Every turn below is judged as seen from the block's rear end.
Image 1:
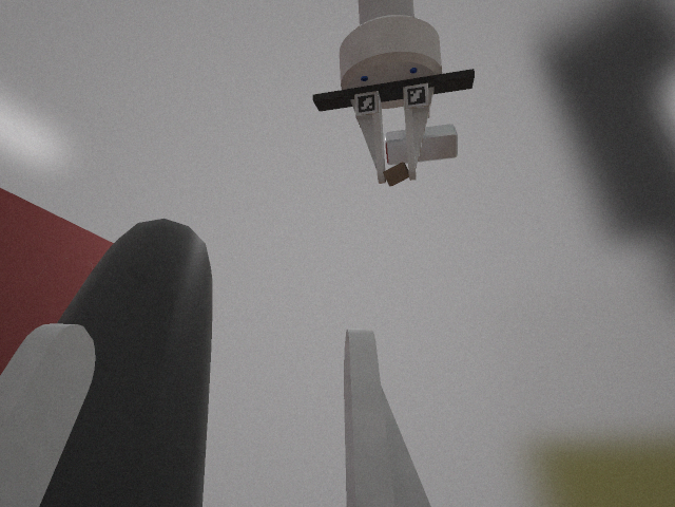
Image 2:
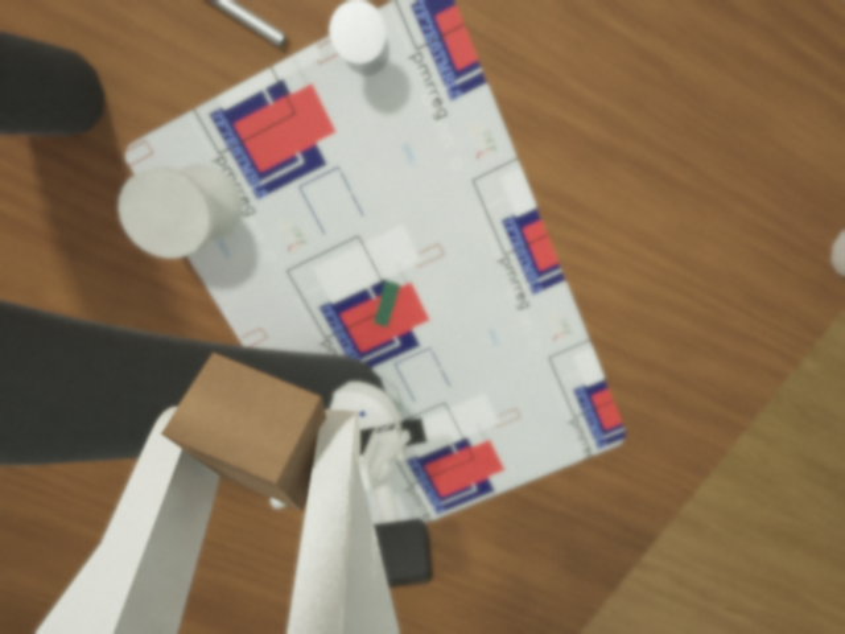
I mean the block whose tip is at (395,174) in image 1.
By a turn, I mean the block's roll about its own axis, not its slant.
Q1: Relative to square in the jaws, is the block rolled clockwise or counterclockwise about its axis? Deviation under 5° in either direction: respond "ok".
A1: Clockwise

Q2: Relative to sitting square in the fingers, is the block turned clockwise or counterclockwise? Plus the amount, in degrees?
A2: Clockwise, 21.1°

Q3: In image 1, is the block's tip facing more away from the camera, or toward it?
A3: Toward
